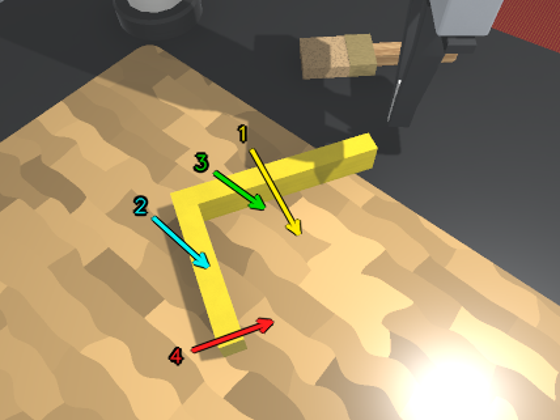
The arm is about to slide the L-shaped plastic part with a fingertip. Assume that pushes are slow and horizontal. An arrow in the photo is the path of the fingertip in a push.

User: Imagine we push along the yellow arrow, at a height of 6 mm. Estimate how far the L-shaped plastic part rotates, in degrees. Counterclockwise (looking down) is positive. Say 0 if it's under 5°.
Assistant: -33
